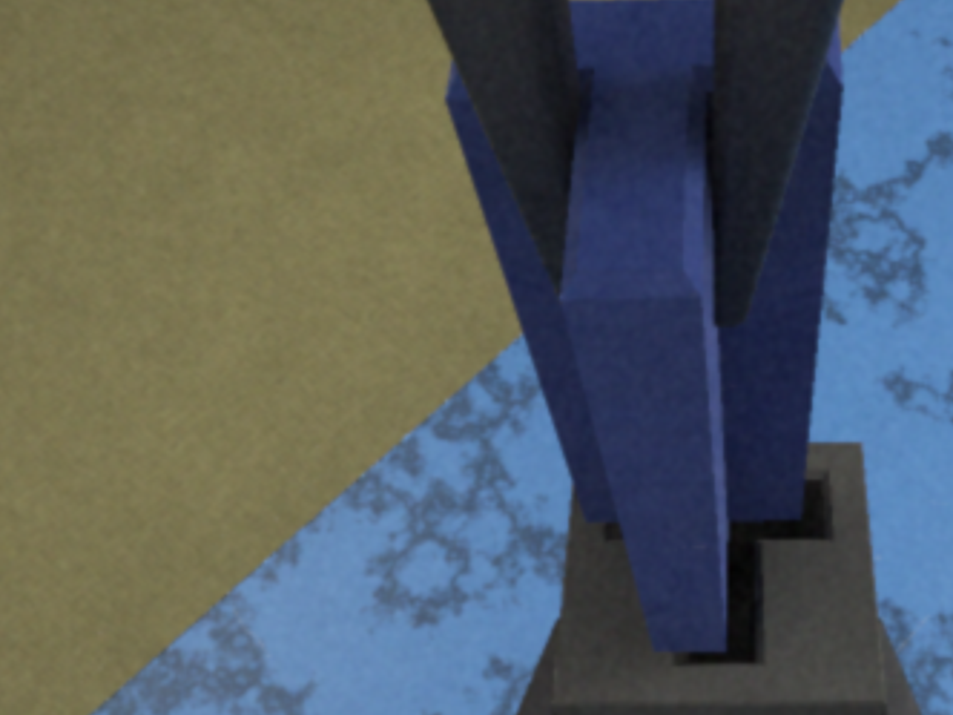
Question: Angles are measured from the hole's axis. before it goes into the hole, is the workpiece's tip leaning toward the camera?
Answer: no
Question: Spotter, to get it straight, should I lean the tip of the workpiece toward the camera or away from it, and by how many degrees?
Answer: Toward the camera, 5°
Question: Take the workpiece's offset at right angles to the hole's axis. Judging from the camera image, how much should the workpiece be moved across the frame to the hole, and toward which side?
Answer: 3.5 mm toward the right
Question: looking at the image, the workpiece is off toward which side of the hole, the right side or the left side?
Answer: the left side
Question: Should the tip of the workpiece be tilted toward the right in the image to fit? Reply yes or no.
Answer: no
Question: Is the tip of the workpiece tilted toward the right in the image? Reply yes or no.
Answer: yes
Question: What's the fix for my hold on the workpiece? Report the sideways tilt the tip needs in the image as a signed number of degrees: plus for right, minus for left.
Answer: -2°
